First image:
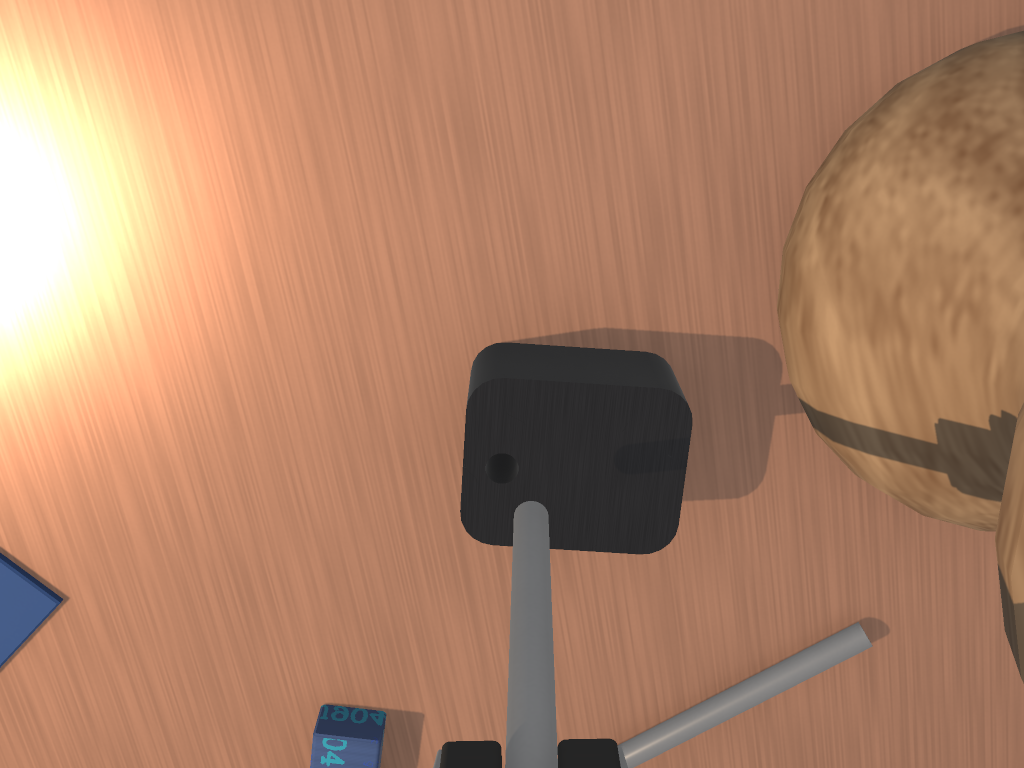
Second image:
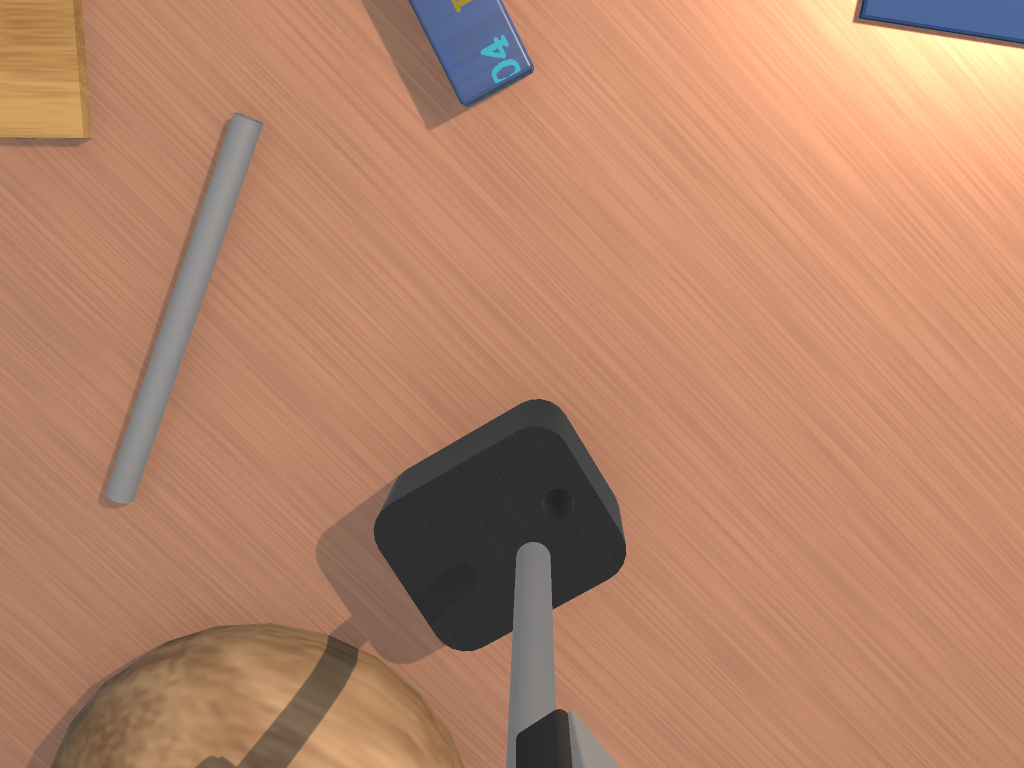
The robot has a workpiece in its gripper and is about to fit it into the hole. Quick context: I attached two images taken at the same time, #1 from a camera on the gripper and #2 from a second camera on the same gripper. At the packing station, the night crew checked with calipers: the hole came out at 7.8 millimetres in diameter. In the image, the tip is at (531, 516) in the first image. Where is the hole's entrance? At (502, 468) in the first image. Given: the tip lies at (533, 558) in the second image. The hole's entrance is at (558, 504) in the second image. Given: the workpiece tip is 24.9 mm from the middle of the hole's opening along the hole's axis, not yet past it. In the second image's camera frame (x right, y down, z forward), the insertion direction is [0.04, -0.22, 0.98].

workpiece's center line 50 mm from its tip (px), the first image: (531, 648)
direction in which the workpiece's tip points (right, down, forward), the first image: [0.02, -0.32, 0.95]
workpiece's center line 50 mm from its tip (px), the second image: (532, 672)
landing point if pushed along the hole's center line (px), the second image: (535, 518)
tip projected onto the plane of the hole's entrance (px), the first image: (529, 469)

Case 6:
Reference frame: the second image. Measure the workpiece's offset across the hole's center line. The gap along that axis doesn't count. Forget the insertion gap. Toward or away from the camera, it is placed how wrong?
Too far away from the camera

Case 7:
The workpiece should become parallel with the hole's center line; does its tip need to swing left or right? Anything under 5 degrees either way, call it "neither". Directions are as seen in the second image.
neither

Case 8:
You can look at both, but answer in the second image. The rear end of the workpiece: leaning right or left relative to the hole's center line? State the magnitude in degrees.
right, 1 degree

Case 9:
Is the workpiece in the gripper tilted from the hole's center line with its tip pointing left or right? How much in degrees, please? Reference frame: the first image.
right, 1 degree

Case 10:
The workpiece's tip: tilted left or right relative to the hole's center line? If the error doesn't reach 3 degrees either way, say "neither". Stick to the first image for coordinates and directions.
neither

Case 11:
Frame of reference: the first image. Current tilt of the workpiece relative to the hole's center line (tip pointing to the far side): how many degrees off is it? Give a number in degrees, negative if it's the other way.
1
